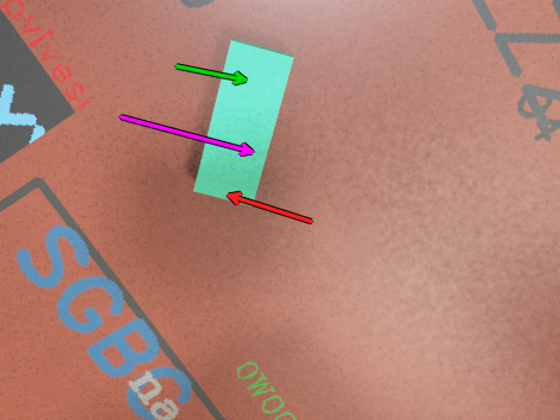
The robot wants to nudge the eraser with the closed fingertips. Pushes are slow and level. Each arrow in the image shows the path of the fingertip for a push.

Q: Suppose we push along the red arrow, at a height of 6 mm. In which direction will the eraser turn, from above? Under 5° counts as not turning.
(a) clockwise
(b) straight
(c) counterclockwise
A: a
